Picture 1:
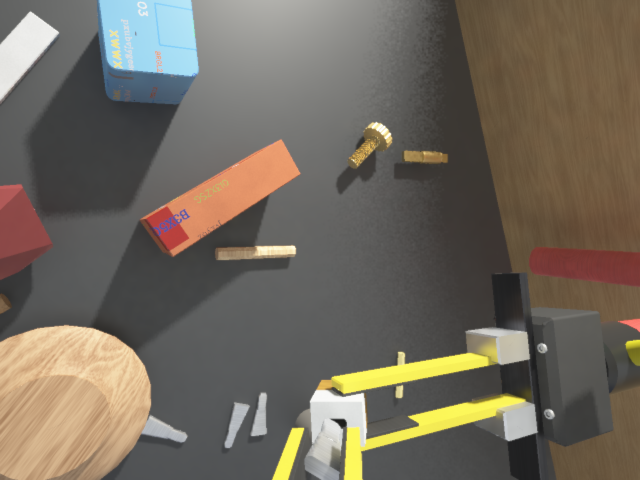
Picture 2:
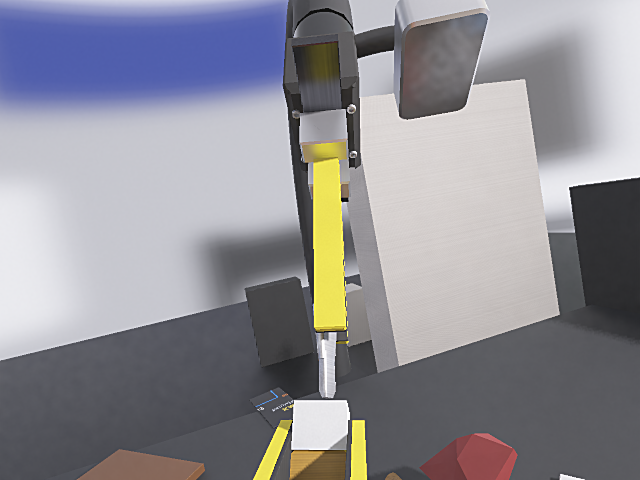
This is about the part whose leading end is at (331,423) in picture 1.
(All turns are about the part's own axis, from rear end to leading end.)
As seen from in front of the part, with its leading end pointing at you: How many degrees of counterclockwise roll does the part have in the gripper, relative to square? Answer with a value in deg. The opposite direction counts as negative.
31
